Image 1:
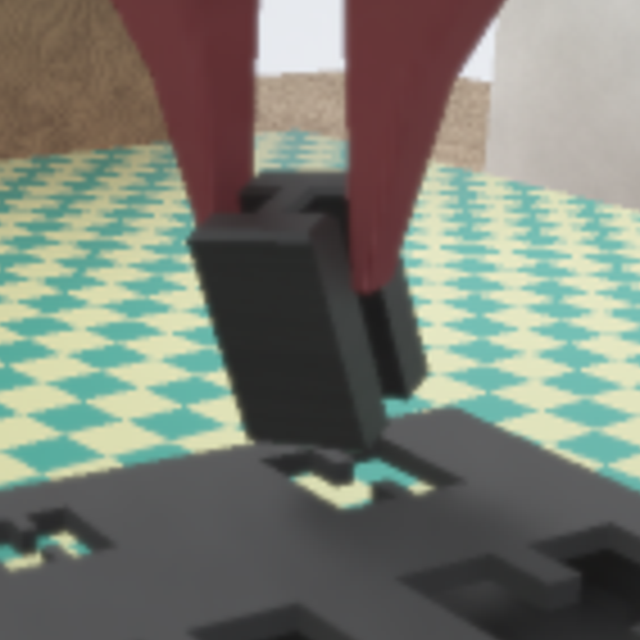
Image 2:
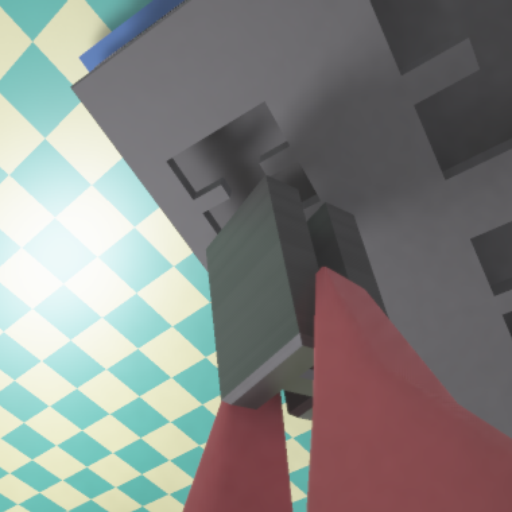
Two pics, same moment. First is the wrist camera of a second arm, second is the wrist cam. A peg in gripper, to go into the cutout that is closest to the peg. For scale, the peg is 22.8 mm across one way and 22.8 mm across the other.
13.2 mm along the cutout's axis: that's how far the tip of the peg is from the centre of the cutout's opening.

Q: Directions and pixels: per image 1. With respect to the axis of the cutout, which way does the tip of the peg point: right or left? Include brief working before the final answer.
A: Tip at (340, 412)
30 mm back along its center line: (296, 250)
If it were straight, that would be at (350, 233)
The difference has a component of 51.5 px left
At about 6.35 px/mm, that's 51.5 / 6.35 = 8.1 mm
Its rear end leans asin(8.1 / 30) = 16° that way, so its tip points right
=> Right

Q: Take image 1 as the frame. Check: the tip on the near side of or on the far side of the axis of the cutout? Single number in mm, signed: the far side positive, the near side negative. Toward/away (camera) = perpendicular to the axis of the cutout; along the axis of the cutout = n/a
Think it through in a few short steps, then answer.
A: Image 1: tip at (340, 412), cutout at (362, 470)
Image 2: tip at (277, 228), cutout at (244, 181)
Let g be the gap along the axis, d the offset away from image 1's camera, and s the offset to the right in image 1
s ≈ -4.2 mm
In image 1 it looks 9.3 mm out along the axis: 0.94 g + 0.35 d = 9.3
In image 2 it looks 9.0 mm across the axis (right is positive): -0.99 d - 0.1 s = 9.0
Solving: g = 13.1 mm, d = -8.7 mm
=> -8.7

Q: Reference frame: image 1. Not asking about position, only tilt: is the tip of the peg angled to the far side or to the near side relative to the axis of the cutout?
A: Far side

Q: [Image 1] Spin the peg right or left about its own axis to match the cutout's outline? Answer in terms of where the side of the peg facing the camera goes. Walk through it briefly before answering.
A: Across its tip, its midline runs from (288, 408) to (394, 416)
Matched to the cutout, that would run from (306, 394) to (376, 431)
So it's rolled about 26° right
=> Left
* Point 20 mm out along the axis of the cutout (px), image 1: (368, 358)
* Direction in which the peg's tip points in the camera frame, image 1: [0.15, 0.82, 0.54]
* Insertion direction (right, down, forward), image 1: [-0.09, 0.94, 0.33]
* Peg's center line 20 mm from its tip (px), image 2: (293, 301)
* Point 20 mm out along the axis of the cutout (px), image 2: (236, 221)
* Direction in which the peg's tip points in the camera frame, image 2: [-0.10, -0.80, 0.59]
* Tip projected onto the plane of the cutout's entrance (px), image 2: (279, 201)
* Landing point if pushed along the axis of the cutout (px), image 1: (337, 487)

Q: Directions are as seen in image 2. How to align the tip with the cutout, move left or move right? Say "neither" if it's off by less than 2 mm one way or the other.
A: Left
